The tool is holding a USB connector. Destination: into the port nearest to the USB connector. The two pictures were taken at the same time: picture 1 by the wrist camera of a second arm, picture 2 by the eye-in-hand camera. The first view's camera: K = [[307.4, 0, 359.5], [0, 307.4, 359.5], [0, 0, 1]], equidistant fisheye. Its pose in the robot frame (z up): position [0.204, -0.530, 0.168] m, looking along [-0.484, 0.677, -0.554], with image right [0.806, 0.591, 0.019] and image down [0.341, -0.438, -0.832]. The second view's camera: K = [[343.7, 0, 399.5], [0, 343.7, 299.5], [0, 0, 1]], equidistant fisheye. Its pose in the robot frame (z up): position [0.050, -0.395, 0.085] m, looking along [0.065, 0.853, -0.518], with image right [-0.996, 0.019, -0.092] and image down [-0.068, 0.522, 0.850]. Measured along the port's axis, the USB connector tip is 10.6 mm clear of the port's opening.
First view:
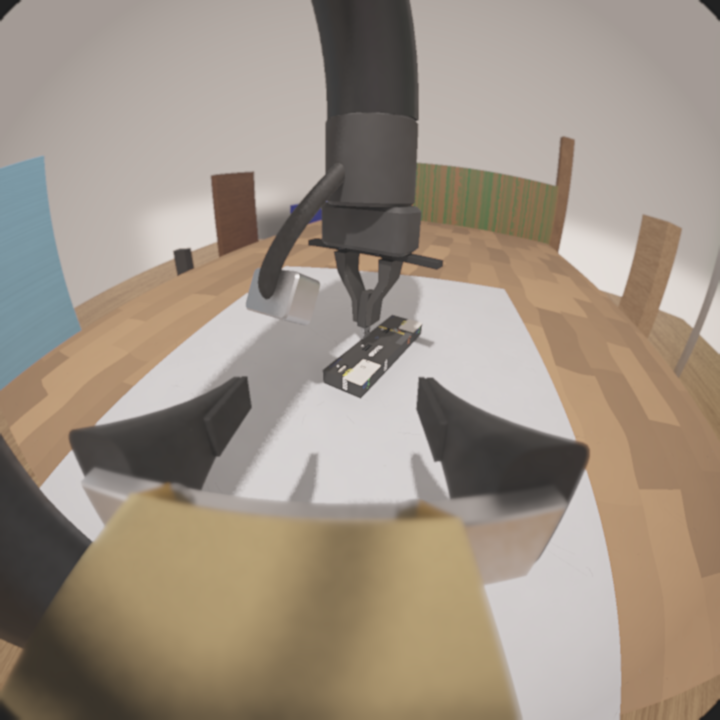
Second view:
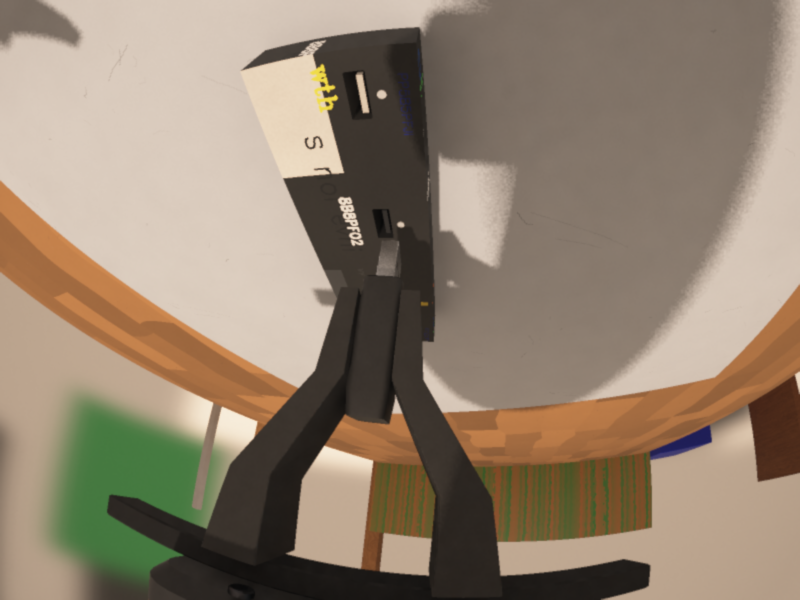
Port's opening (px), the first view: (367, 347)
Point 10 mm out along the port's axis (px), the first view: (367, 338)
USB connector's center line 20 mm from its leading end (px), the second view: (382, 319)
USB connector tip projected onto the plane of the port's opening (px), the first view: (364, 346)
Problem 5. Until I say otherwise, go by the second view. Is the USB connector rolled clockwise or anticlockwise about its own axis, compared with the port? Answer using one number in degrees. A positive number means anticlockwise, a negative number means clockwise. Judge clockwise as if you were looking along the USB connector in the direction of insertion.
-3
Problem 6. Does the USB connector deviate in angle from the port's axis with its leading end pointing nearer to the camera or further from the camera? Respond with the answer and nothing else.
Nearer
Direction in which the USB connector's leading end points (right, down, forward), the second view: [0.11, -0.90, 0.42]
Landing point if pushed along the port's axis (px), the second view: (396, 224)
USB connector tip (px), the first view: (364, 336)
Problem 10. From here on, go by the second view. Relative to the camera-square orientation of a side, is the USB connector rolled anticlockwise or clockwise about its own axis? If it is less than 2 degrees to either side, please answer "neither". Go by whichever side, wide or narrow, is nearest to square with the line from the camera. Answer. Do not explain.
Anticlockwise
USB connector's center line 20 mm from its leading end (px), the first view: (366, 317)
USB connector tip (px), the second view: (392, 252)
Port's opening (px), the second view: (383, 224)
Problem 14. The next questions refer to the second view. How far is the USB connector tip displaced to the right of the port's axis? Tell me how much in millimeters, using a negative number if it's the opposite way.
3.7
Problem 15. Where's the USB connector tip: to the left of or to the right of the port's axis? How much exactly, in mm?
3.7 mm right
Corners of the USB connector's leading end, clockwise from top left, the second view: (381, 239), (398, 240), (401, 264), (386, 263)
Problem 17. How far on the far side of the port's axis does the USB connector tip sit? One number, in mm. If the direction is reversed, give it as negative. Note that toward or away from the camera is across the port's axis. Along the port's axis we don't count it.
-0.6
